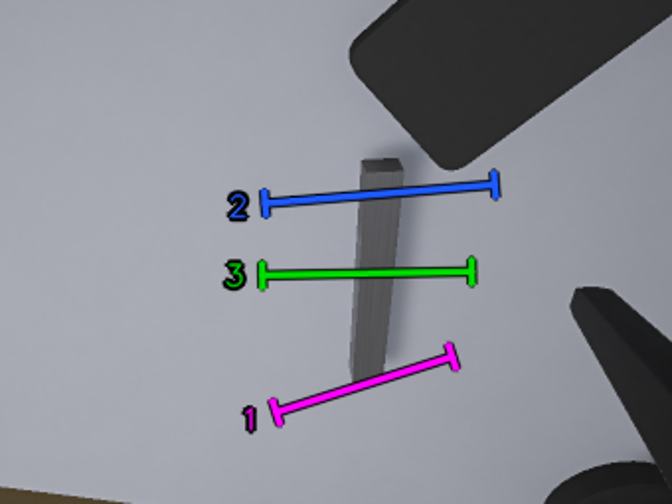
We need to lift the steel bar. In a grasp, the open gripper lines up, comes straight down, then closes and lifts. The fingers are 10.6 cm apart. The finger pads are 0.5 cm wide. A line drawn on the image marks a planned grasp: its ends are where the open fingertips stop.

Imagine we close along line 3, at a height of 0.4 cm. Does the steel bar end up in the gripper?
Yes
